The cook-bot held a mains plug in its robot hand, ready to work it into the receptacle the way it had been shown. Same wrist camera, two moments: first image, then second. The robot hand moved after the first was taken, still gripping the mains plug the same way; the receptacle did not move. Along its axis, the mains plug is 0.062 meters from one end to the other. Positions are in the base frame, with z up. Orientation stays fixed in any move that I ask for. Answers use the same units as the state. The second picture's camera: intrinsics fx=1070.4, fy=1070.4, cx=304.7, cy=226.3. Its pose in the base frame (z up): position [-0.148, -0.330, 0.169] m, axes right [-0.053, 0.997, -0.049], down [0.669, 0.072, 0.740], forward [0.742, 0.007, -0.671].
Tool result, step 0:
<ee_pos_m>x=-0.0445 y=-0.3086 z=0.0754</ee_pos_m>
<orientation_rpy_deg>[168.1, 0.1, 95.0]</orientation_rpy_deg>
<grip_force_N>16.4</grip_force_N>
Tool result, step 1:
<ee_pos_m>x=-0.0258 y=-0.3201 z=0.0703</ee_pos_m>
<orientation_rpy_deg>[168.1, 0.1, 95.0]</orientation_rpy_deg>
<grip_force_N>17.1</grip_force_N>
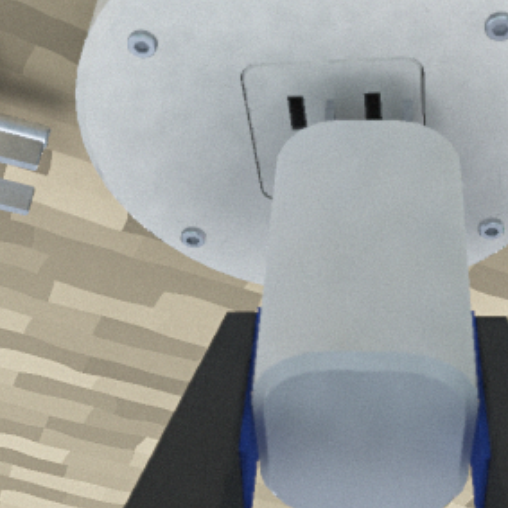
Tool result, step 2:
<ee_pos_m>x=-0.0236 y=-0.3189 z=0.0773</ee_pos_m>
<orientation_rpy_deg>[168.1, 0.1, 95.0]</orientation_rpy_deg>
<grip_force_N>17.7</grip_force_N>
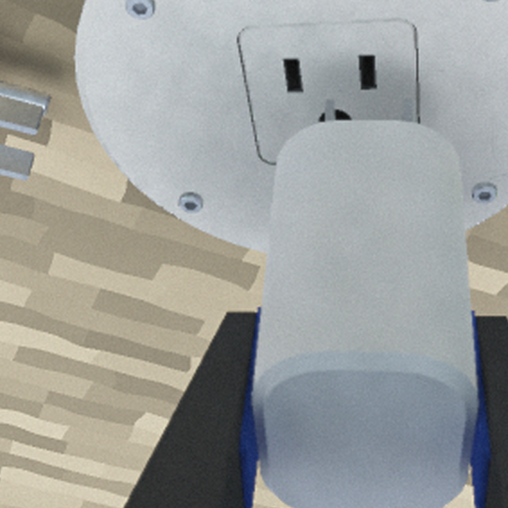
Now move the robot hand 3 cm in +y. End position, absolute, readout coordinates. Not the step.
x=-0.0236 y=-0.2889 z=0.0773
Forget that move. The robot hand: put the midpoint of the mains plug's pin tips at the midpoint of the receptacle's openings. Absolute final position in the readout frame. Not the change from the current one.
x=-0.0254 y=-0.3254 z=0.0699
